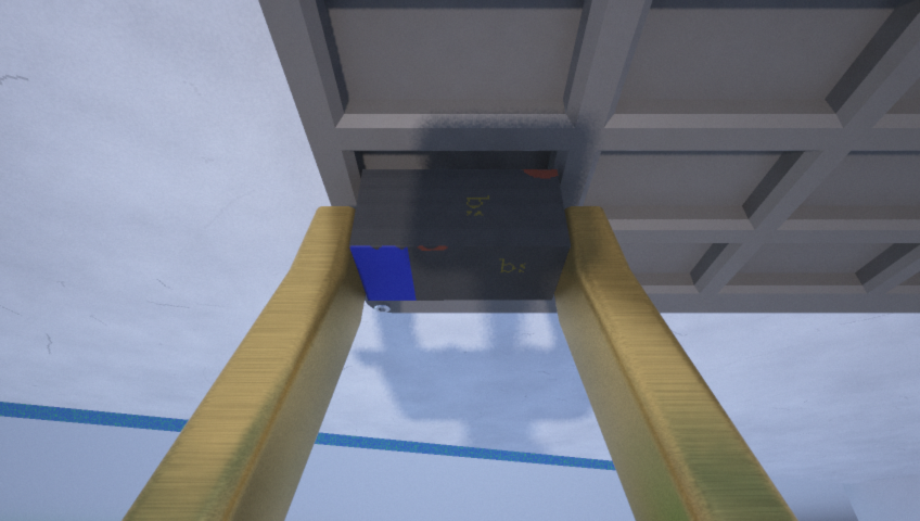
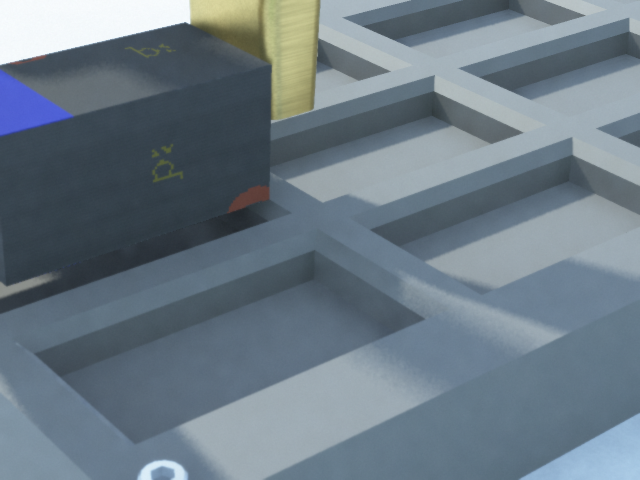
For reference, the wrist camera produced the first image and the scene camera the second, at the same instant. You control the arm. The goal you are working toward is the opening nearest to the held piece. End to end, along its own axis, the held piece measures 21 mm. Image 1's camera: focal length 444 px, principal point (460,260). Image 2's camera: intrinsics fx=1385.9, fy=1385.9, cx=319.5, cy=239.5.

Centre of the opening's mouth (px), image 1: (455,194)
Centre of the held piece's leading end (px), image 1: (459,201)
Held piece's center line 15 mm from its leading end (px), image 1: (459,252)
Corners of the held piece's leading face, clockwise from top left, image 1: (362,169), (556,168), (542,229), (377,229)
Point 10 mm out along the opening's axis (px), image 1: (455,226)
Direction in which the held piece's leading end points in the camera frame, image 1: [0.00, -0.82, 0.57]
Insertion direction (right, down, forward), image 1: [0.00, -0.82, 0.57]
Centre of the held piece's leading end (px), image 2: (105,212)
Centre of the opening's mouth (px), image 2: (98,223)
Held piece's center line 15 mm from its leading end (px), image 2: (101,115)
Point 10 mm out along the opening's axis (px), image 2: (95,160)
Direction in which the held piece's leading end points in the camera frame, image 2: [-0.03, 0.88, 0.48]
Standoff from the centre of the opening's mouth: 1.8 mm
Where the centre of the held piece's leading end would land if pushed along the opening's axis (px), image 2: (106,223)
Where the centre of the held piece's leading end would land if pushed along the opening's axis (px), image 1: (459,195)

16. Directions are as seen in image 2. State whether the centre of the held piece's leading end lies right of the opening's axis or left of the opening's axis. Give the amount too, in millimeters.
1.1 mm right

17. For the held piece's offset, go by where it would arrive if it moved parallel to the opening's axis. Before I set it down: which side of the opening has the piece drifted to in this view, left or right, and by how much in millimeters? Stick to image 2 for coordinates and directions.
Right, 1.1 millimeters

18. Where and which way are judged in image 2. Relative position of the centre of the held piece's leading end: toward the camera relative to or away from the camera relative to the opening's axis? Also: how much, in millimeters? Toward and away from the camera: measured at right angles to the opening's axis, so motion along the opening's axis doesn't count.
0.0 mm

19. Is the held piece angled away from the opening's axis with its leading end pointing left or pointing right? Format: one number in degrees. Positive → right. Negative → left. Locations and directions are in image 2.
-0.1

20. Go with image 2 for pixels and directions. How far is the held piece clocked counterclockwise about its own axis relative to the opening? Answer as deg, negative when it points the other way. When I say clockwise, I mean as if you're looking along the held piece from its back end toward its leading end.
0.0

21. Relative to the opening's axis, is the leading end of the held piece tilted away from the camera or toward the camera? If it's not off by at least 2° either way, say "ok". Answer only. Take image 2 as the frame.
ok

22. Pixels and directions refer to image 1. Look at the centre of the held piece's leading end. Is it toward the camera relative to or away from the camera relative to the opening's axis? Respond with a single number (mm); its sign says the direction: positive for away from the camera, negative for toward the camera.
+0.5

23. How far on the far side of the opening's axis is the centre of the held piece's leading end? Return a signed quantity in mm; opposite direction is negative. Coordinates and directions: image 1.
+0.5

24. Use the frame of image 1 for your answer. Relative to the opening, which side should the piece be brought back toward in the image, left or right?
Left

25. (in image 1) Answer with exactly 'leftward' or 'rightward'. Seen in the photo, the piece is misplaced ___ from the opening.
rightward
